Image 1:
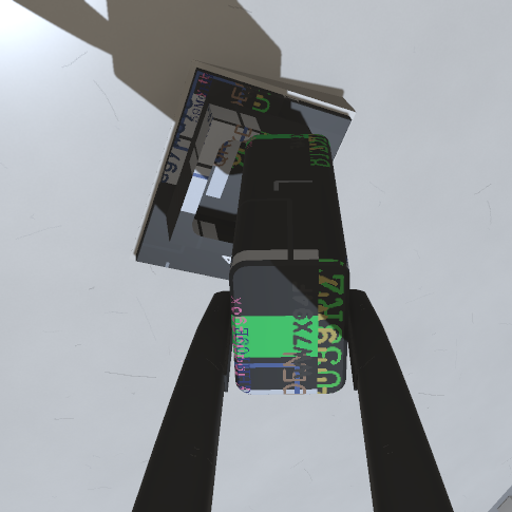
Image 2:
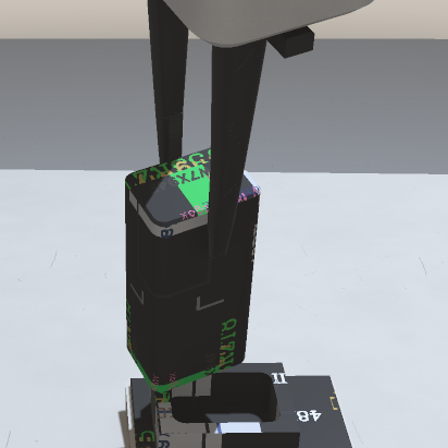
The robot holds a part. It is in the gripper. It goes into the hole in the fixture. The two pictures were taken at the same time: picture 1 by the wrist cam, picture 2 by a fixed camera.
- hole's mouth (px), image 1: (243,196)
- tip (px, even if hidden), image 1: (288,188)
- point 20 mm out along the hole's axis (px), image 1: (252,226)
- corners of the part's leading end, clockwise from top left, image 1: (248,136), (327,135), (325,237), (252,237)
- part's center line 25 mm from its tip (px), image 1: (288,221)
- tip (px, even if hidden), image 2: (185,352)
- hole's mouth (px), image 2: (223,396)
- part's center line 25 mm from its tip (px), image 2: (187,307)
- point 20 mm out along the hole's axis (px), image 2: (225,353)
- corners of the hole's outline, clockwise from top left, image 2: (166,373), (270,371), (282,421), (173,423)
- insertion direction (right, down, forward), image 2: [0.02, 0.87, 0.49]
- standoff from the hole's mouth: 13.6 mm
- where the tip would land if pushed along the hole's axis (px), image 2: (184,381)
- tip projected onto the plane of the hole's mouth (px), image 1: (280,169)

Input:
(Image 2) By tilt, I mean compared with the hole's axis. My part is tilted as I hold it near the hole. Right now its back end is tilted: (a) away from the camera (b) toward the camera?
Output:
b

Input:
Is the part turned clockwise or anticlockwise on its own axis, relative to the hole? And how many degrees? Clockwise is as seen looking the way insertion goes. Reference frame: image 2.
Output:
22 degrees anticlockwise

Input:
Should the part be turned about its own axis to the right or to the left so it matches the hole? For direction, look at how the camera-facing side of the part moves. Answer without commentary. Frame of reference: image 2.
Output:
left

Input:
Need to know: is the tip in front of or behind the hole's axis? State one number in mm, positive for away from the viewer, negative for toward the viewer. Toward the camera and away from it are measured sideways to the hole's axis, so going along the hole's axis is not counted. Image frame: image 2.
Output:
7.2

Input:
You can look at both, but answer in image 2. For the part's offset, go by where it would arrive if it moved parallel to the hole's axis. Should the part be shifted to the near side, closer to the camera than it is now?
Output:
Yes

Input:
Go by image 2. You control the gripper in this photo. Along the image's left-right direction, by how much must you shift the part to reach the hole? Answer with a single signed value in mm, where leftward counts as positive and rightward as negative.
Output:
-14.8 mm

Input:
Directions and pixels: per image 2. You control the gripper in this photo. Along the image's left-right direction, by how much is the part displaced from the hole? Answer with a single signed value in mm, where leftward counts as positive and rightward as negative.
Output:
+14.8 mm

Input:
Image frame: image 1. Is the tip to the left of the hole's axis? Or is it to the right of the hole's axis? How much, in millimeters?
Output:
15.7 mm right

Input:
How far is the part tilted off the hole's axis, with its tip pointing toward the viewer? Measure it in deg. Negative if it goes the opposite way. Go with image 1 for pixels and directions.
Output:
-9
